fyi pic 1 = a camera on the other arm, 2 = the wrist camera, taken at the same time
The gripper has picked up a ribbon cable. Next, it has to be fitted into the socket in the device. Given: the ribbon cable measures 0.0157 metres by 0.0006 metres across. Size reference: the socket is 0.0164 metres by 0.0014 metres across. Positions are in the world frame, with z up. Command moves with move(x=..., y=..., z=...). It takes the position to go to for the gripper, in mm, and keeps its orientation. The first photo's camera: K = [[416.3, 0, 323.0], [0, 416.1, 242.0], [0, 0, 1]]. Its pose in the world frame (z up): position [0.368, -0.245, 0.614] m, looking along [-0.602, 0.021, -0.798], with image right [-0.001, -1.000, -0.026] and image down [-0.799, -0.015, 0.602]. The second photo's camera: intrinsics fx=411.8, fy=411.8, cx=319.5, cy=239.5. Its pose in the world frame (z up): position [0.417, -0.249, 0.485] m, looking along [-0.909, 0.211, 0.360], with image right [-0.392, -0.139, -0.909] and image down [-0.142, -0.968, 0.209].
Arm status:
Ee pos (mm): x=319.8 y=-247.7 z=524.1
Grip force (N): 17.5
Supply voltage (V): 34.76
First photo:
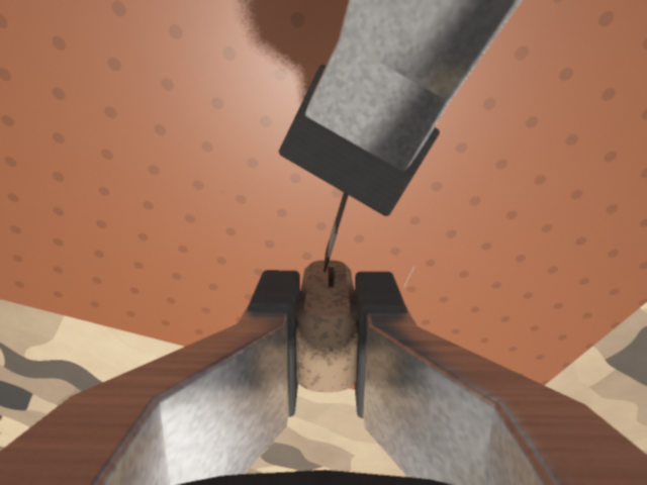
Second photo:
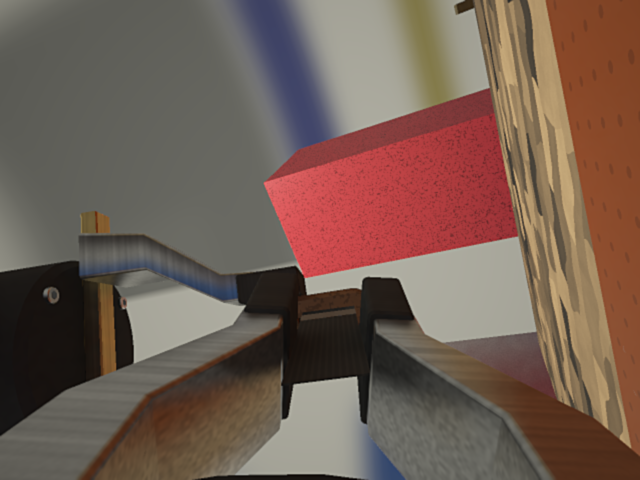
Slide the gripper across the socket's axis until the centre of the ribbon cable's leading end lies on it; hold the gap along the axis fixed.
move(x=320.3, y=-249.2, z=525.4)
